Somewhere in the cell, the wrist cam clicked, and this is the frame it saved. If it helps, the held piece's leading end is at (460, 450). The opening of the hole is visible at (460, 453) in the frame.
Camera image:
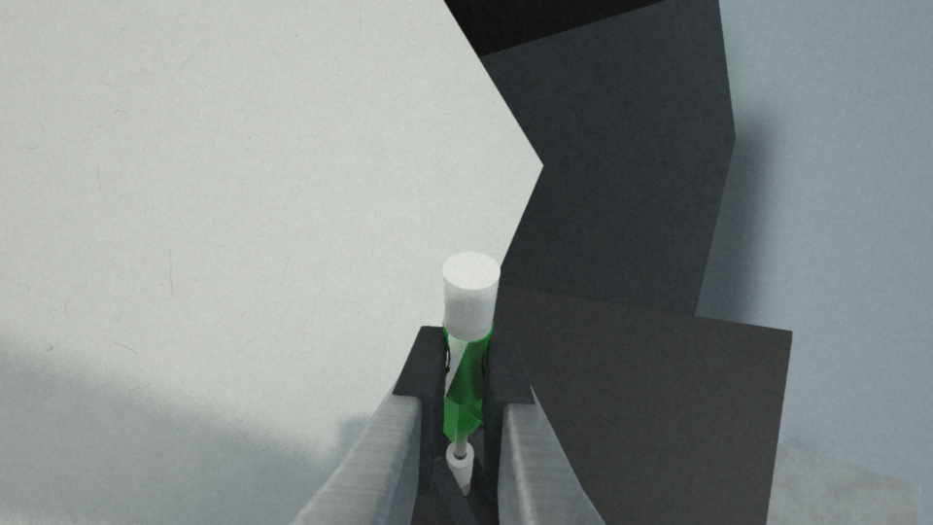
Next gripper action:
It's lined up and straight, so slide it straight in.
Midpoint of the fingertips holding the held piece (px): (465, 364)
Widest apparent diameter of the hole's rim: 13 px
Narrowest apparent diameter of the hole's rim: 13 px
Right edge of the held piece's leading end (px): (466, 451)
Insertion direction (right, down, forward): [-0.04, 0.77, 0.64]
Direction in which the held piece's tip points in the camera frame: [-0.04, 0.77, 0.64]
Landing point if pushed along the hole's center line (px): (460, 453)
